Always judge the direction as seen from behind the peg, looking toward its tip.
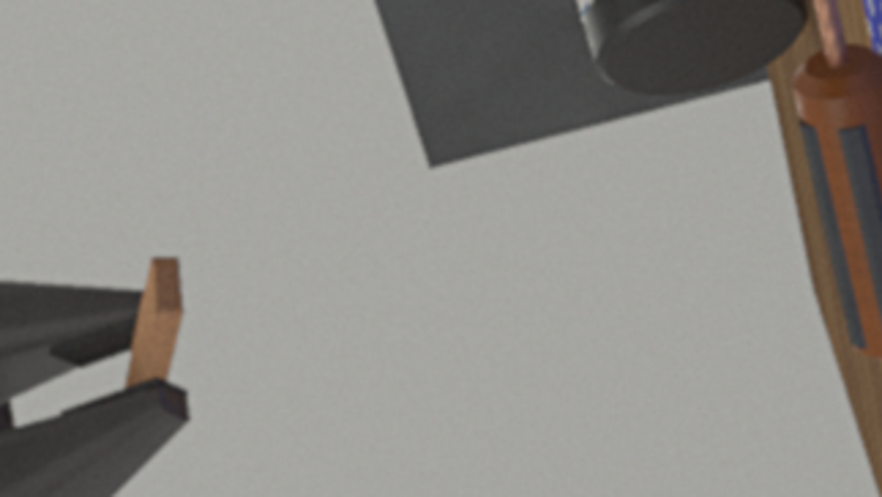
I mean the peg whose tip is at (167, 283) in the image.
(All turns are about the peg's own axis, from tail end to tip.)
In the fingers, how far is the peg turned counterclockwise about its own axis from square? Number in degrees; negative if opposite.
6
